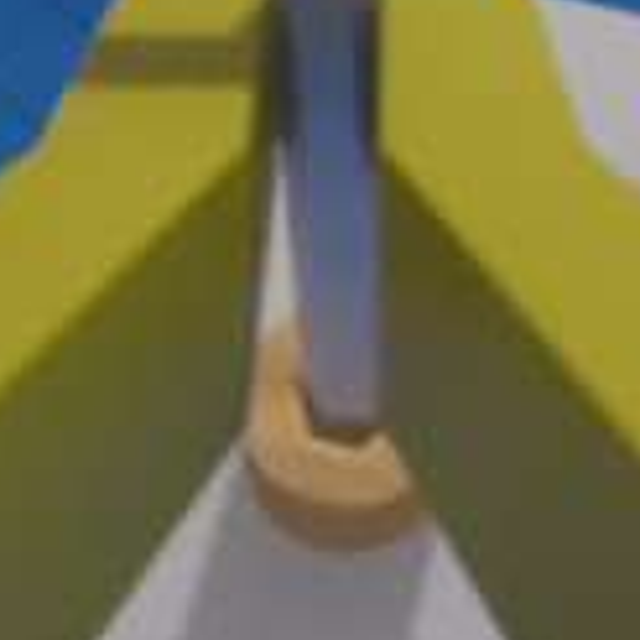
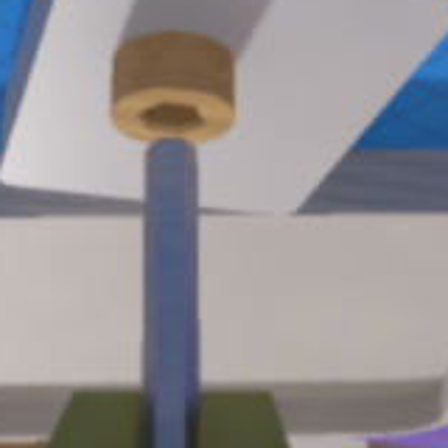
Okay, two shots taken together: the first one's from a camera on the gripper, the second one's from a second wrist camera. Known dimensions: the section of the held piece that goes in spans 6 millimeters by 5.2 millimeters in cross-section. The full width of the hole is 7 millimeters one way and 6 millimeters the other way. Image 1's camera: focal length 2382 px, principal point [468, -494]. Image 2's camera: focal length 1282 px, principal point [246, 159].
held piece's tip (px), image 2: [171, 146]
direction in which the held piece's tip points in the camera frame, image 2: [-0.02, -0.90, 0.43]
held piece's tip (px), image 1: [348, 381]
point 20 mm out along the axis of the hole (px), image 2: [170, 282]
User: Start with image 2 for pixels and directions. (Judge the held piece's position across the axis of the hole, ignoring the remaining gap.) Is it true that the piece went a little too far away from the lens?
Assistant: No
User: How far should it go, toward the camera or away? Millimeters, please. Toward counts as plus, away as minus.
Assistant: -0.7 mm
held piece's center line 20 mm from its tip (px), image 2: [170, 315]
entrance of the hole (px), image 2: [172, 118]
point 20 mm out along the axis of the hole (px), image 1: [343, 251]
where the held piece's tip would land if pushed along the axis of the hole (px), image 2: [171, 115]
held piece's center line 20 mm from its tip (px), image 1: [339, 228]
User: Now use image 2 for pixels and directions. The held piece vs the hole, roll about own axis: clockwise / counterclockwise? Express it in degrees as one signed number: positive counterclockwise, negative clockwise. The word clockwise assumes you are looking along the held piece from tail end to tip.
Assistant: 16
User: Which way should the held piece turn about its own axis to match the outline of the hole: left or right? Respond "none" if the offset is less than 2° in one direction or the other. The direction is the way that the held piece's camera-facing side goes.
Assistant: right
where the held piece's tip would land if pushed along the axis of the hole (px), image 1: [349, 408]
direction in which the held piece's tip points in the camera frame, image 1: [-0.01, 0.71, 0.70]
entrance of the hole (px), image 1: [348, 398]
